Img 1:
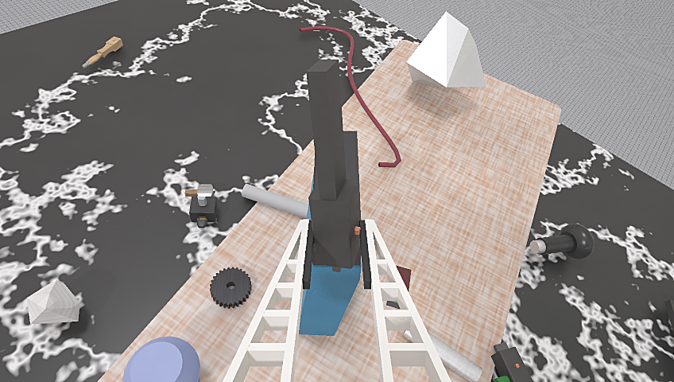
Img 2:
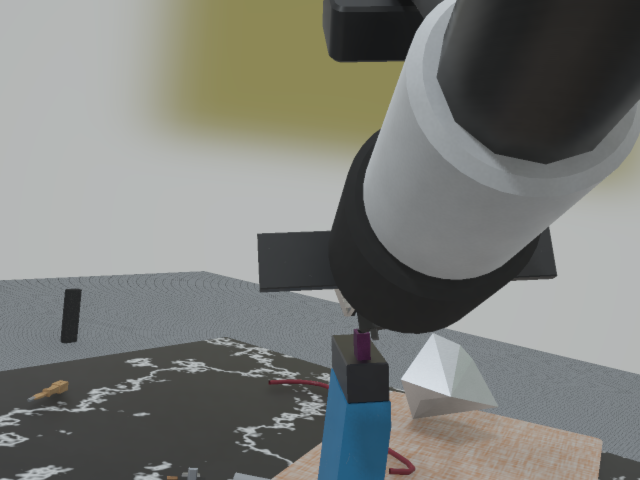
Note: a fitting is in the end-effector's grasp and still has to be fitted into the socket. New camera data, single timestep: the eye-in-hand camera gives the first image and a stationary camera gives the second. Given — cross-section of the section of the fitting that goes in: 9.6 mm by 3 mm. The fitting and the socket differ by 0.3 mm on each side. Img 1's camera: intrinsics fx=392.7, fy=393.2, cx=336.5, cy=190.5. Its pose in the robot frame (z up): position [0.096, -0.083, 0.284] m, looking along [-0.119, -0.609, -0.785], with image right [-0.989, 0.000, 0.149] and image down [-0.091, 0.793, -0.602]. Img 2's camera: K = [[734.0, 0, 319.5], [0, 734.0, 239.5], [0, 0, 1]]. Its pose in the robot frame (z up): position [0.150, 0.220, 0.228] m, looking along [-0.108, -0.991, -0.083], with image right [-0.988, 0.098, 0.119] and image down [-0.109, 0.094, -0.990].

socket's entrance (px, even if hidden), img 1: (334, 197)
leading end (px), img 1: (339, 263)
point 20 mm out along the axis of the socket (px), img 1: (334, 168)
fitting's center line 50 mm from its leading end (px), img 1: (330, 147)
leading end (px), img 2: (375, 339)
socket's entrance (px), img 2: (361, 331)
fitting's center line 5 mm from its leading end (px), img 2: (373, 330)
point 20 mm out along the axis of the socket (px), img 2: (360, 296)
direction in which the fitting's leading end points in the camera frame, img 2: [0.13, 0.96, -0.24]
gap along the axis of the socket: 3.0 mm
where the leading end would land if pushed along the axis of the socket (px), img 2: (375, 345)
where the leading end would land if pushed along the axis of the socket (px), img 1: (339, 267)
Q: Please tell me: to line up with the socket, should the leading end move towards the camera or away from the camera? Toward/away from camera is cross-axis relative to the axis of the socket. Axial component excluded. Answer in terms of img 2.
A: away
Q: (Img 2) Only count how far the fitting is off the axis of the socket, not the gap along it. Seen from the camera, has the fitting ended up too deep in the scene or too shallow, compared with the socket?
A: Too shallow
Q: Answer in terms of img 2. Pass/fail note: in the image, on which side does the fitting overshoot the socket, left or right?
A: Right
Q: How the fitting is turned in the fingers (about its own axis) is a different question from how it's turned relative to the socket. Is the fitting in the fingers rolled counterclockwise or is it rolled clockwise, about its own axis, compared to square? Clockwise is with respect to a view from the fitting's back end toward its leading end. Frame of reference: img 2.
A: clockwise
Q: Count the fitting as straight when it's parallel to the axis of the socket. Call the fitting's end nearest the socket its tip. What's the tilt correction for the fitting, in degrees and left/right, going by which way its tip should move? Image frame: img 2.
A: 7° left
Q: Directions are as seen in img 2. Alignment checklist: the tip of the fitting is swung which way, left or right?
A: right
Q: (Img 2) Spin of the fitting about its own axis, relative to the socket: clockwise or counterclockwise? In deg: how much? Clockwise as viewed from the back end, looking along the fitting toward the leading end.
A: clockwise, 15 degrees
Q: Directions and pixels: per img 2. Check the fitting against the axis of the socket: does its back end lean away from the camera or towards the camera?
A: away
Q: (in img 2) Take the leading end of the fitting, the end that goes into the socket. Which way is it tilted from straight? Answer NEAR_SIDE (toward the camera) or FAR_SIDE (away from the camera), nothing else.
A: NEAR_SIDE
